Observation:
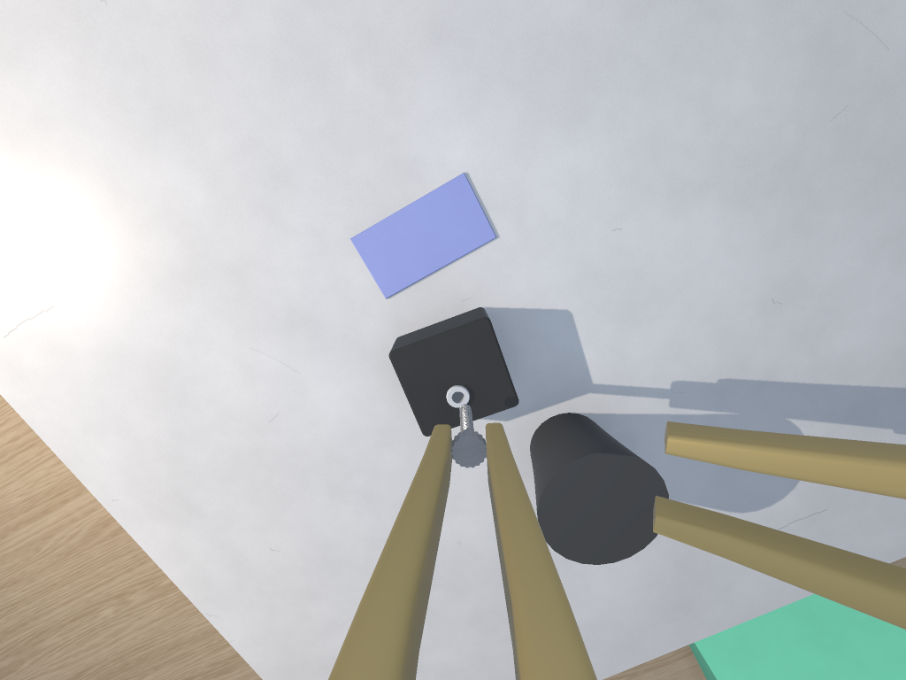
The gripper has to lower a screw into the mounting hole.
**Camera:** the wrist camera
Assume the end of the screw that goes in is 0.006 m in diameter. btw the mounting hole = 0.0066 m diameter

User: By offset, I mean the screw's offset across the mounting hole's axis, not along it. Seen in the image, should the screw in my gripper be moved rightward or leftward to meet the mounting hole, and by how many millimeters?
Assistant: Leftward, 3.0 mm
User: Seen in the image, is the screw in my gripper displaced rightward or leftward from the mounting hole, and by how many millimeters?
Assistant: Rightward, 3.0 mm
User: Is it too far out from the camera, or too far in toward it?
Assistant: Too far out from the camera, 1.8 mm.
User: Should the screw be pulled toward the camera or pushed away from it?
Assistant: pulled
